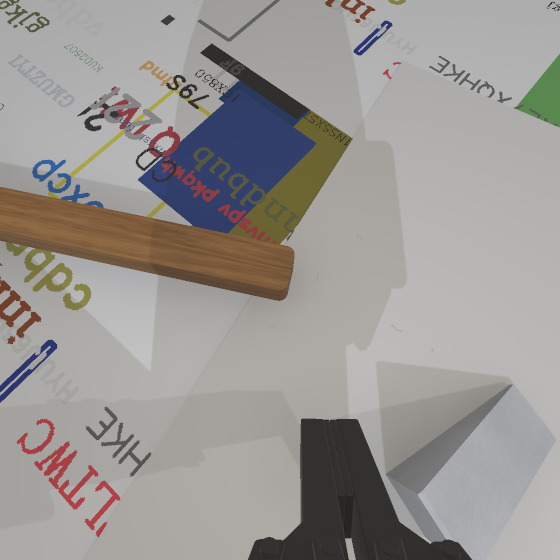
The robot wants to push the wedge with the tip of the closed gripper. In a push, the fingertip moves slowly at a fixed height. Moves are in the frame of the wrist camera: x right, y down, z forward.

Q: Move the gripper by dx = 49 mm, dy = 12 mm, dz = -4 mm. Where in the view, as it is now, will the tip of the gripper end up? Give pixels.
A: [453, 471]

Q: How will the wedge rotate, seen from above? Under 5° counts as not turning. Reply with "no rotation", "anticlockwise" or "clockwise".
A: anticlockwise
